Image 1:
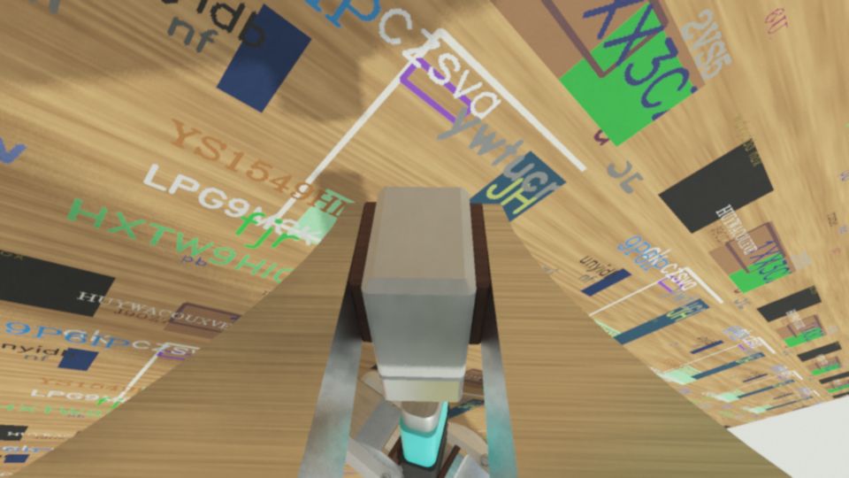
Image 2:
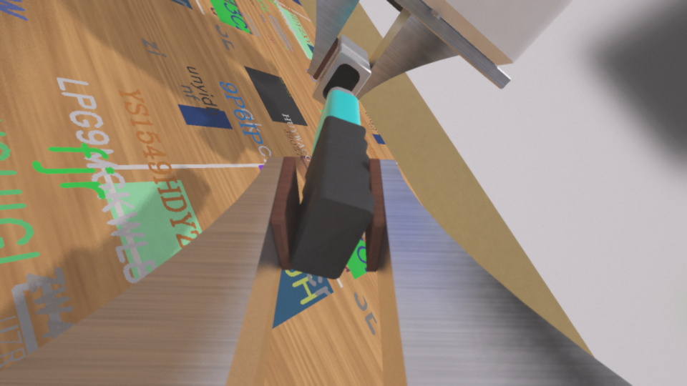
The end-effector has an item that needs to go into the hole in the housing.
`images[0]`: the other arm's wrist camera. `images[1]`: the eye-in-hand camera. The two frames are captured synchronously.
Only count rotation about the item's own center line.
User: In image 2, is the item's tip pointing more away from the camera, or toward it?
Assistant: Away

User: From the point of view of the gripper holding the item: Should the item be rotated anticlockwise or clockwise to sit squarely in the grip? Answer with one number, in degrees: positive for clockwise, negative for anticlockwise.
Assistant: -19

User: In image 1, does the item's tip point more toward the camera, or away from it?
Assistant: Toward
